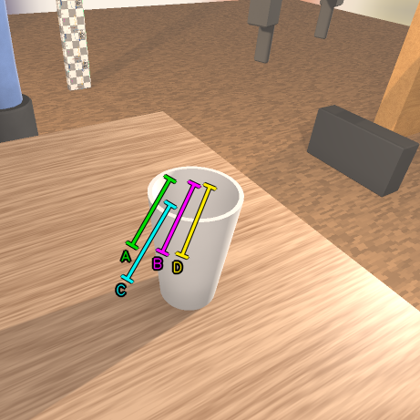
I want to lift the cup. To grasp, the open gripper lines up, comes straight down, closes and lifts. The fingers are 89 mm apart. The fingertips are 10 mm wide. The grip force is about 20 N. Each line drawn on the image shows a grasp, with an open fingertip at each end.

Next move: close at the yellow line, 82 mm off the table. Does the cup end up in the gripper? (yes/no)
yes
